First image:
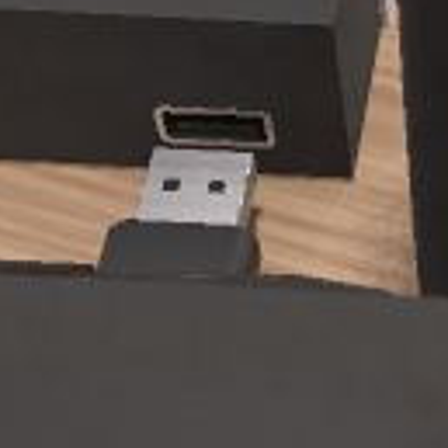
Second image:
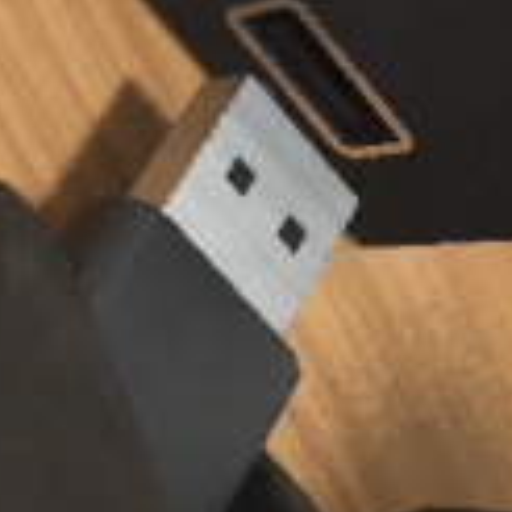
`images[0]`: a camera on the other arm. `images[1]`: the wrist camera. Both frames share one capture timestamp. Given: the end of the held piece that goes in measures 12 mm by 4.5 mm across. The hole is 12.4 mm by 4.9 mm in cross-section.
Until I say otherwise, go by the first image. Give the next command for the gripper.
It's lined up and straight, so slide it straight in.

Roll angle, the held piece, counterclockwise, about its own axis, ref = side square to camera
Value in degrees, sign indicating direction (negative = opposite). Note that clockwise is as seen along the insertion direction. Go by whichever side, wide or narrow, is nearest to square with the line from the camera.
17

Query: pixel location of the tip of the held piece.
(206, 161)

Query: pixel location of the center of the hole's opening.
(215, 127)

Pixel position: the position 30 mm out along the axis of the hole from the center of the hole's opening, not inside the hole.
(161, 332)

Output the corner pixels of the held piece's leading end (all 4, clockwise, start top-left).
(153, 146), (254, 151), (258, 175), (159, 170)

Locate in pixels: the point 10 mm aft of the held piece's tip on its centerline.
(189, 227)

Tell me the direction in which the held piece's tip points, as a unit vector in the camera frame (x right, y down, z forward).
[0.06, -0.76, 0.65]

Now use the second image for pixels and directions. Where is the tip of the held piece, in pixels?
(281, 140)

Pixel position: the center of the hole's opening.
(319, 80)

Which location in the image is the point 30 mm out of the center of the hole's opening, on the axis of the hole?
(87, 457)

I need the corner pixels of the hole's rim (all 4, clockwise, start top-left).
(235, 18), (291, 5), (403, 141), (345, 148)

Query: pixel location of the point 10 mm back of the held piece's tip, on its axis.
(208, 261)

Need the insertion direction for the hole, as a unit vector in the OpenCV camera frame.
[0.54, -0.74, 0.39]

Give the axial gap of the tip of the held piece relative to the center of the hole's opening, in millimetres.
5

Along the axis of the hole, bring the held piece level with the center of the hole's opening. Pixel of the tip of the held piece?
(318, 80)

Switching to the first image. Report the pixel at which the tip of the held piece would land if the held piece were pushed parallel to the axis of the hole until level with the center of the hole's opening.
(215, 127)
